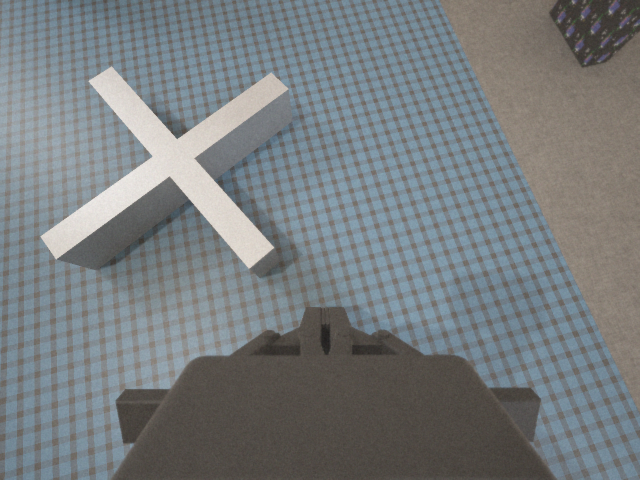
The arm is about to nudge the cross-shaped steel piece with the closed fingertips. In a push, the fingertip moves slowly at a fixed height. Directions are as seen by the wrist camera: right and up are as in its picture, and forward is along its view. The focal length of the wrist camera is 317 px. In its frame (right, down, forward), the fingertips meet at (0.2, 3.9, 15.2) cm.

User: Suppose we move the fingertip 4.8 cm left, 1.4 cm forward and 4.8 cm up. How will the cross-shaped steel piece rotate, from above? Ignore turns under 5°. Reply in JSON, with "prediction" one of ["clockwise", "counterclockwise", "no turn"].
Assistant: {"prediction": "no turn"}
